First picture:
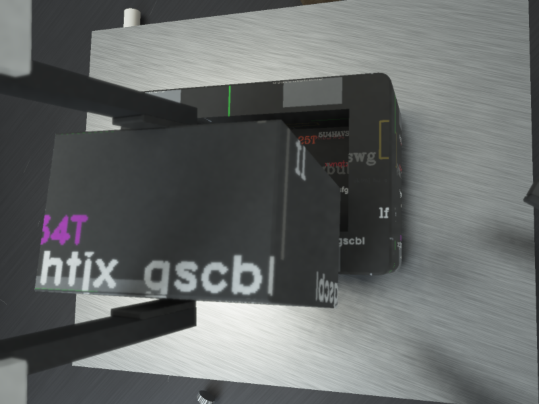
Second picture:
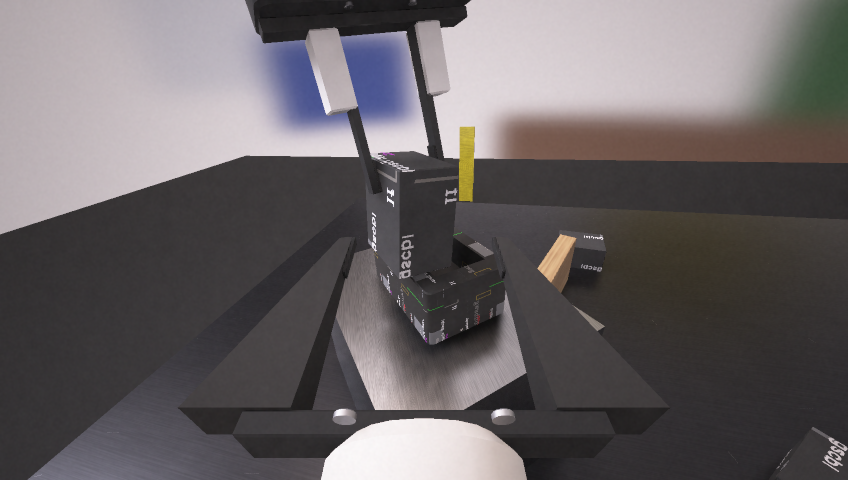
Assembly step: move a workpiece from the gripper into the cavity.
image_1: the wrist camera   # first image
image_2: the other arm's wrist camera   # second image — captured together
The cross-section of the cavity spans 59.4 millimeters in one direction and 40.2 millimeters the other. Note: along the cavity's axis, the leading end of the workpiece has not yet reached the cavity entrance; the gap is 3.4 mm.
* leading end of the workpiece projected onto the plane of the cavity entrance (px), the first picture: (257, 246)

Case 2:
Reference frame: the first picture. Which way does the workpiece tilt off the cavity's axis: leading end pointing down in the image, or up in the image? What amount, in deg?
down, 5.2°

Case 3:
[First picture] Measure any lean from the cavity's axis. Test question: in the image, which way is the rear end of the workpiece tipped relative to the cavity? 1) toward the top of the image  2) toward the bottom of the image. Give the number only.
1
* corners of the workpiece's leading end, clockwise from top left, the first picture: (183, 193), (339, 191), (335, 306), (174, 298)
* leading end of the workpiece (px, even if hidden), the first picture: (254, 246)

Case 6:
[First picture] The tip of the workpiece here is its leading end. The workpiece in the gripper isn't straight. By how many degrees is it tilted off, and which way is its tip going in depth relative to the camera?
2.1°, tip toward the camera

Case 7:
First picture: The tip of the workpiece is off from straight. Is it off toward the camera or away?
toward
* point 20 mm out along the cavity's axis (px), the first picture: (240, 161)
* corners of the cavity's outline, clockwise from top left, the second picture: (397, 240), (440, 228), (484, 259), (435, 277)
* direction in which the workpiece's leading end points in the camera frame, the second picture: [-0.03, 0.91, 0.42]
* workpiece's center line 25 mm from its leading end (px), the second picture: (407, 221)

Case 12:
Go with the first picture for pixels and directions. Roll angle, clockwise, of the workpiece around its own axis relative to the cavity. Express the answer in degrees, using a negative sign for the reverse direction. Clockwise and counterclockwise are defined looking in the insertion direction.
0.0
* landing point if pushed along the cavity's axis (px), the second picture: (407, 258)
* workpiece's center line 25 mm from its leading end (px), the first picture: (225, 235)
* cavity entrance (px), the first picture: (261, 171)
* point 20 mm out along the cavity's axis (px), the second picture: (437, 225)
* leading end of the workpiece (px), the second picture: (406, 254)
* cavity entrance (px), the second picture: (438, 249)

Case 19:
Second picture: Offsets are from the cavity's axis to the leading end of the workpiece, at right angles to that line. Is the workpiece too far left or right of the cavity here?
left

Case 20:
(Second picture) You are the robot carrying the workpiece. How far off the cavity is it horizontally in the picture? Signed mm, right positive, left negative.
-22.9 mm
